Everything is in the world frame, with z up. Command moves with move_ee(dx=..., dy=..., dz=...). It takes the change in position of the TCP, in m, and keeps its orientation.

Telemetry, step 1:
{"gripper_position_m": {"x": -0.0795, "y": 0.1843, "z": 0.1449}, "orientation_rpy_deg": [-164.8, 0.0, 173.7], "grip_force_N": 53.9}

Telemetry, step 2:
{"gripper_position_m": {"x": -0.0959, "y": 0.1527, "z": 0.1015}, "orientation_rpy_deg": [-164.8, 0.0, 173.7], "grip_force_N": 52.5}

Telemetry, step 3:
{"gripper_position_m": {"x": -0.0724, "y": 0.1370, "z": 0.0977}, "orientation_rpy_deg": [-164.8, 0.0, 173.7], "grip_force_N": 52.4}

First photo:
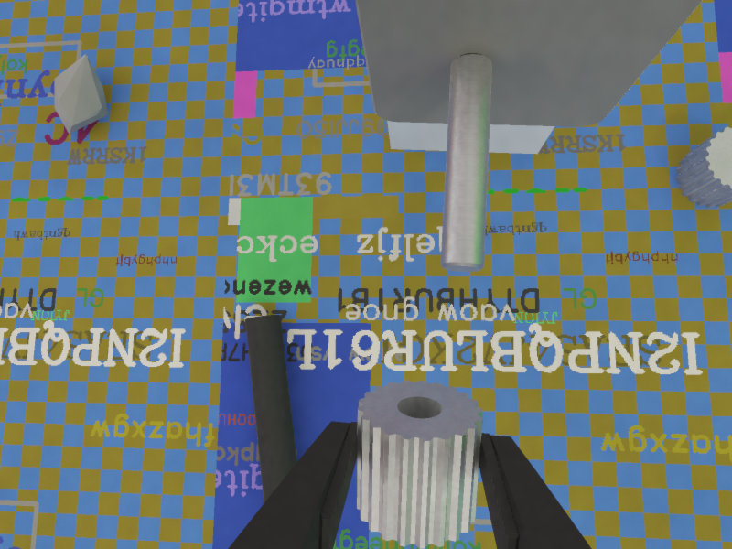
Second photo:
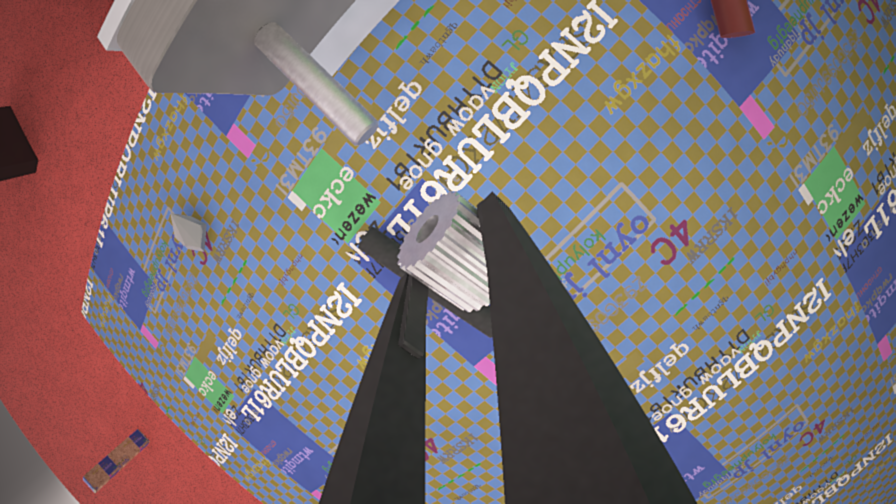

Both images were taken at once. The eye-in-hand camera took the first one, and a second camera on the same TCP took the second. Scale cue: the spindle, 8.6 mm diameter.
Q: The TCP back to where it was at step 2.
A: move_ee(dx=-0.0235, dy=0.0157, dz=0.0038)

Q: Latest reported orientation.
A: [-164.8, 0.0, 173.7]

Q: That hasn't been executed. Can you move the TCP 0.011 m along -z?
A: move_ee(dx=0.0000, dy=0.0000, dz=-0.0110)
